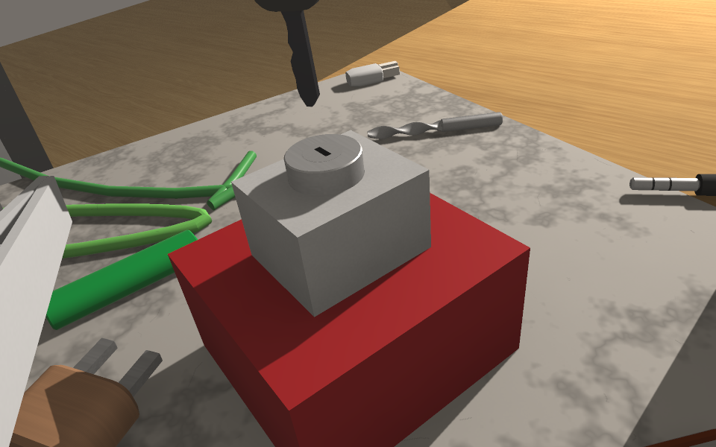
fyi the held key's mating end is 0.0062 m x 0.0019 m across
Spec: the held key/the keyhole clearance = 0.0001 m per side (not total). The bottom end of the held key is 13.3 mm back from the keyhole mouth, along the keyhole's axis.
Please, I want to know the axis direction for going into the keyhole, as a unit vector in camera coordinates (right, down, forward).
[0.11, 0.80, 0.58]
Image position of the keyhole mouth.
[322, 151]
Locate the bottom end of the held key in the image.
[310, 105]
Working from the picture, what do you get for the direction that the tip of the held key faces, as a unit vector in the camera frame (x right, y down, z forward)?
[0.15, 0.78, 0.61]
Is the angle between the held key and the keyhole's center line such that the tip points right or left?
Right
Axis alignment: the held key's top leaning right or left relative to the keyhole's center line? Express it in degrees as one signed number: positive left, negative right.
2
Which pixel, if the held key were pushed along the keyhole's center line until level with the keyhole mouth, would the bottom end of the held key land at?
[317, 146]
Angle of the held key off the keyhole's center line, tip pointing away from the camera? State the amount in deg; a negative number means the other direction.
2
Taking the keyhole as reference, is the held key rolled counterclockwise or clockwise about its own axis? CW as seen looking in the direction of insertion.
Counterclockwise
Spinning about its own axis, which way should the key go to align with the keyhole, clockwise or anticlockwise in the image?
It should go clockwise.
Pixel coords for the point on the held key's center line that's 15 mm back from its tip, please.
[300, 54]
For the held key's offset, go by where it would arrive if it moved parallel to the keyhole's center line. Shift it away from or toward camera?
Toward
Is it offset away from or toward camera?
Away
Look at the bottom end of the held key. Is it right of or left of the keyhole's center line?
Left
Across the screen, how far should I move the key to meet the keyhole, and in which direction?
1 mm to the right
